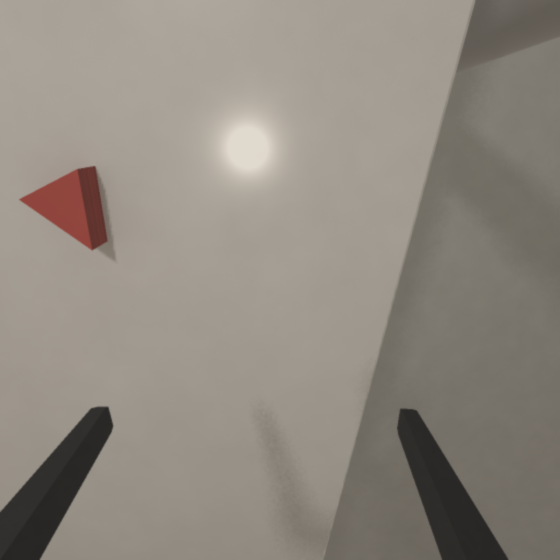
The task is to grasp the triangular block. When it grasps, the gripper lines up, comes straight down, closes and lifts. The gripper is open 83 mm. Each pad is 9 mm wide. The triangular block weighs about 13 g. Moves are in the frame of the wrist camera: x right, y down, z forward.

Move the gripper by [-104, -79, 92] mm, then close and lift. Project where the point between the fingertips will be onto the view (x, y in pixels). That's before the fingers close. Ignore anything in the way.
[77, 208]

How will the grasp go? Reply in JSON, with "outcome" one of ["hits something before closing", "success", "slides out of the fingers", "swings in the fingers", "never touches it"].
{"outcome": "success"}
